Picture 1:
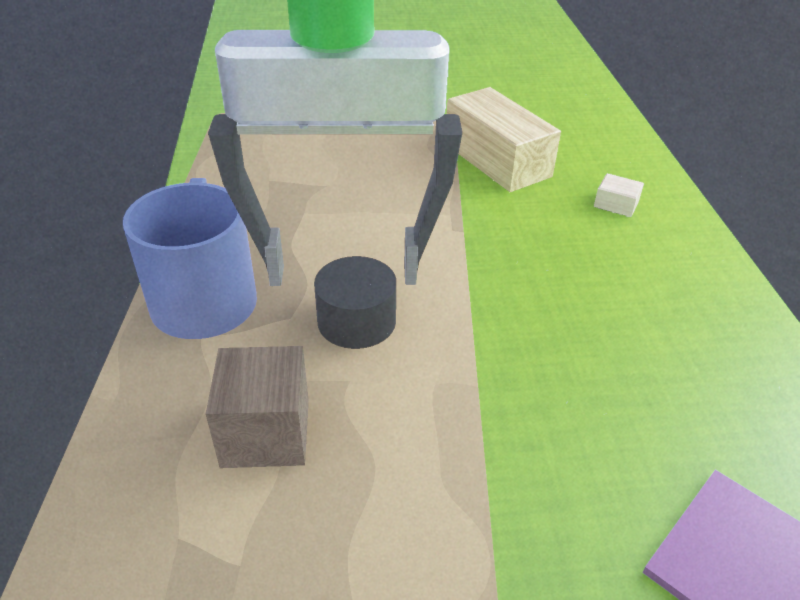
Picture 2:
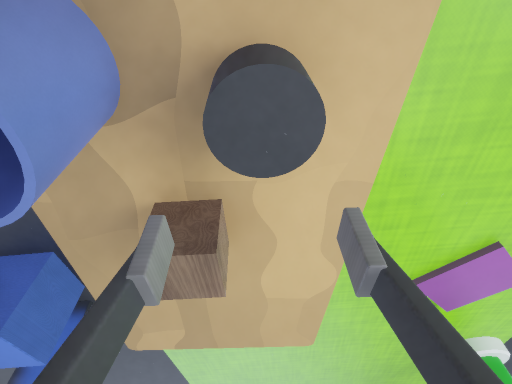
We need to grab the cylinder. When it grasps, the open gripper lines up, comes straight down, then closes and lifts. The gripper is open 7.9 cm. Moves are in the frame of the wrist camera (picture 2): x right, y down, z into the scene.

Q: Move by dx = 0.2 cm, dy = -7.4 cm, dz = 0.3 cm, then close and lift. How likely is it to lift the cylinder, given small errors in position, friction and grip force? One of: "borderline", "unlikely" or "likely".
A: borderline

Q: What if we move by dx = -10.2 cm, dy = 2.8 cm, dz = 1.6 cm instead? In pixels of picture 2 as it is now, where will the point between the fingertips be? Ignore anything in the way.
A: [60, 276]

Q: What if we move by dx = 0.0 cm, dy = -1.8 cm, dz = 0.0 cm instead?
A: [255, 188]

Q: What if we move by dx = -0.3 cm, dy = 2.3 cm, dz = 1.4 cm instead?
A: [248, 268]

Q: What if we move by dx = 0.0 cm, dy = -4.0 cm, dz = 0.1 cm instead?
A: [255, 141]

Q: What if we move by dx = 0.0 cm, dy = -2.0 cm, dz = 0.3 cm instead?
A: [255, 184]

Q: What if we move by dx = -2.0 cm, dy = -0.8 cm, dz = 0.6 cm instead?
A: [213, 208]

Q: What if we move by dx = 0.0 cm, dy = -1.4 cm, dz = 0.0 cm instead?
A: [254, 196]
